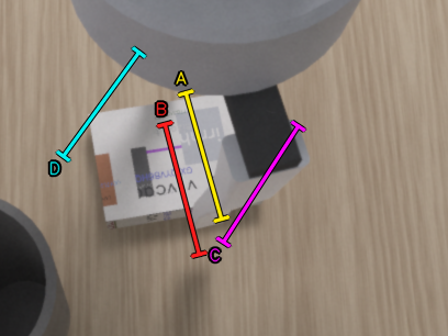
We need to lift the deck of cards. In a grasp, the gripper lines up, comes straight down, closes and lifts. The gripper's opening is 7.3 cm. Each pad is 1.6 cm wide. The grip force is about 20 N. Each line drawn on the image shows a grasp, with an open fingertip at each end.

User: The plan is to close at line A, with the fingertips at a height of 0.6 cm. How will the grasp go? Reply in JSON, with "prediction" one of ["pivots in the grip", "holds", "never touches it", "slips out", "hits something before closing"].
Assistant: {"prediction": "holds"}
